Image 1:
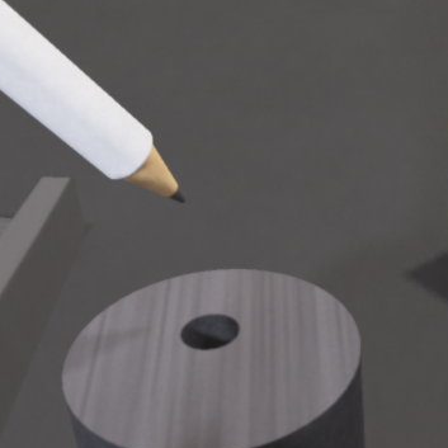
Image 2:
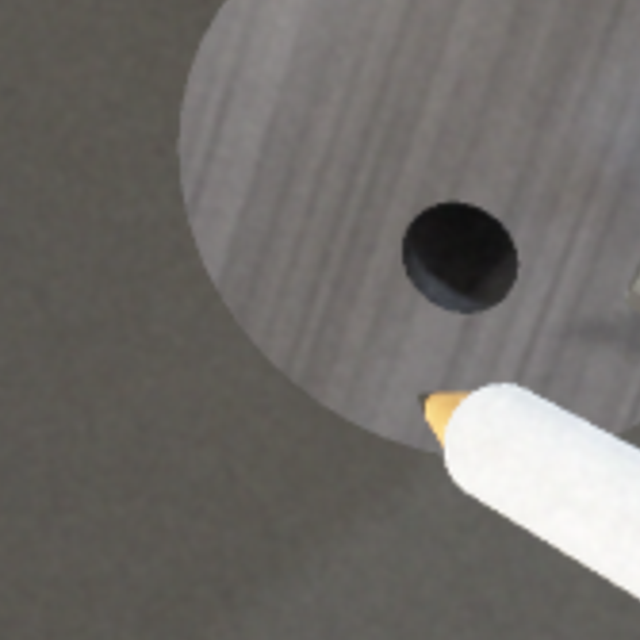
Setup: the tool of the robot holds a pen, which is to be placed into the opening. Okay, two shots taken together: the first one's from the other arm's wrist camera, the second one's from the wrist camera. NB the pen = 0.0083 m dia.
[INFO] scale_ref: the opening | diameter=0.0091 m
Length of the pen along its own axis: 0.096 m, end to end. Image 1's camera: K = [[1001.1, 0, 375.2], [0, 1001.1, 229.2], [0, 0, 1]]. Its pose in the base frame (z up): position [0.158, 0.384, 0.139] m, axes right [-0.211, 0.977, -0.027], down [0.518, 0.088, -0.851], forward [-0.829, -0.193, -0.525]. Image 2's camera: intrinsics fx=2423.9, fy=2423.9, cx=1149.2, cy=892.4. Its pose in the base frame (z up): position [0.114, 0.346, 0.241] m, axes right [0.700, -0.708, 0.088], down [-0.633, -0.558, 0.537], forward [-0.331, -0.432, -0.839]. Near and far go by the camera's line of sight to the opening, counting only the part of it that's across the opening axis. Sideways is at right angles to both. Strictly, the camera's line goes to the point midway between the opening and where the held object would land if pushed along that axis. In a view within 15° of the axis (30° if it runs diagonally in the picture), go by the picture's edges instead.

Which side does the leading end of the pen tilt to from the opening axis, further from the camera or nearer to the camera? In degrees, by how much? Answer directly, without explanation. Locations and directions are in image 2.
Further, 21.2°
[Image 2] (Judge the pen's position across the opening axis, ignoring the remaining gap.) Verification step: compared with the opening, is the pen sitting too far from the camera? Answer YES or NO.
YES
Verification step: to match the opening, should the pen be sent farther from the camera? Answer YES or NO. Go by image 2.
NO
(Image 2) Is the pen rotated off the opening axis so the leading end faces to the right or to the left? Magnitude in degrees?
Left, 28.6°
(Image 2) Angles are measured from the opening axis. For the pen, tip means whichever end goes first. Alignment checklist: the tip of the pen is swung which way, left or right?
left
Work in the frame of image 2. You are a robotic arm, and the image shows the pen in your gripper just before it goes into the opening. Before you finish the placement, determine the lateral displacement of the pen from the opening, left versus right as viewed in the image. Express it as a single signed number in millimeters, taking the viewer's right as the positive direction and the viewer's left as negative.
+1.7 mm
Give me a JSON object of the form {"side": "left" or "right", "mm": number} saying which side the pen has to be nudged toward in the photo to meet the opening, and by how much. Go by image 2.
{"side": "left", "mm": 1.7}
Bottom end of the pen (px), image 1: [183, 200]
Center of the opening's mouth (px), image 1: [210, 331]
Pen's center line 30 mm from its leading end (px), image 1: [32, 72]
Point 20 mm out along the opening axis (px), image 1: [194, 220]
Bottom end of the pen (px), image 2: [422, 398]
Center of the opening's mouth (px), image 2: [460, 258]
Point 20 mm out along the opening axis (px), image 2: [419, 344]
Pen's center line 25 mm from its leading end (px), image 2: [589, 494]
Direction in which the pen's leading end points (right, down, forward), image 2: [-0.64, -0.39, 0.66]
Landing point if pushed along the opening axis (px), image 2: [465, 300]
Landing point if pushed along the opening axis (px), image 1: [201, 320]
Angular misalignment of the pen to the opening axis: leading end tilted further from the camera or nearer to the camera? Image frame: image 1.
Further
